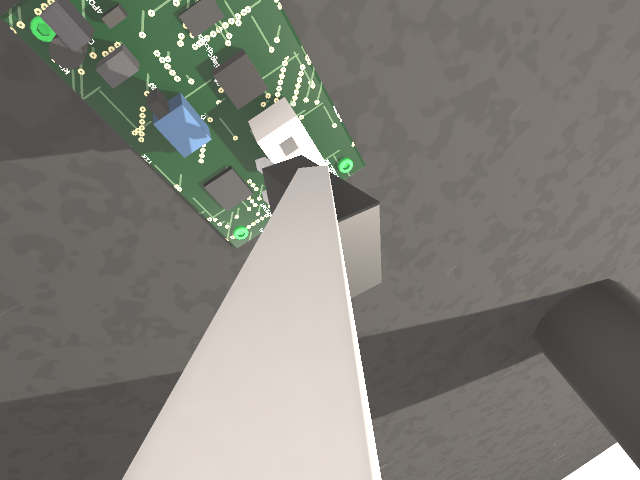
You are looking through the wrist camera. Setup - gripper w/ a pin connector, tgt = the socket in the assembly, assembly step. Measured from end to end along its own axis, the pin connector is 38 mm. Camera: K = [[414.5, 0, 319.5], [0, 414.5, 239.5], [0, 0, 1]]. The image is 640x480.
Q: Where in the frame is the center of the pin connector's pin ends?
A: (264,179)
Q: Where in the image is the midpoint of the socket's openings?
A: (296,159)
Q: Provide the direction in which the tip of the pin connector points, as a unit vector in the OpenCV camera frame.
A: [-0.52, -0.45, 0.73]
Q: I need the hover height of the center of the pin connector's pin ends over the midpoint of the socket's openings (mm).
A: 8.0 mm
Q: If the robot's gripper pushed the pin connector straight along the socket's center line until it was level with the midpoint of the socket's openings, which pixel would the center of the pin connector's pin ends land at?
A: (257,162)
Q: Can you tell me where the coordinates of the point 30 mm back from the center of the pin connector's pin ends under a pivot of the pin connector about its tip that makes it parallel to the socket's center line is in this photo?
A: (297,263)
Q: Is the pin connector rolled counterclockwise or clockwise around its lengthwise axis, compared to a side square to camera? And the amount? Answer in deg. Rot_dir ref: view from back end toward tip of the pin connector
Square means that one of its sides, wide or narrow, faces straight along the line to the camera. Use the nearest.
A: Clockwise, 36 degrees
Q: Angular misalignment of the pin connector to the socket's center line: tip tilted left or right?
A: Left
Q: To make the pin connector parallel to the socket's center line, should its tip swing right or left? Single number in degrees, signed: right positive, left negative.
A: 16
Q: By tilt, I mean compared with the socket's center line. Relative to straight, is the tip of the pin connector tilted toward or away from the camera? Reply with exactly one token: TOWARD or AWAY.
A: AWAY
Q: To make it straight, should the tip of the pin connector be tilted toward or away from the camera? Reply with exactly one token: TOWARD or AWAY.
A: TOWARD
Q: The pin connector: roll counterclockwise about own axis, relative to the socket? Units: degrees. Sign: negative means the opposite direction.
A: -24
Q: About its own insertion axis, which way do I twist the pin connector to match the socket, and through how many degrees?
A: Counterclockwise, through 24 degrees.
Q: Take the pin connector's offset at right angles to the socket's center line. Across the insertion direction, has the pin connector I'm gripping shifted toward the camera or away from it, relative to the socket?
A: It has shifted toward the camera.
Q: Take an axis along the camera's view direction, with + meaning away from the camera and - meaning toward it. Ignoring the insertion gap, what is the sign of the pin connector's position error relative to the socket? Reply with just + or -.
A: -
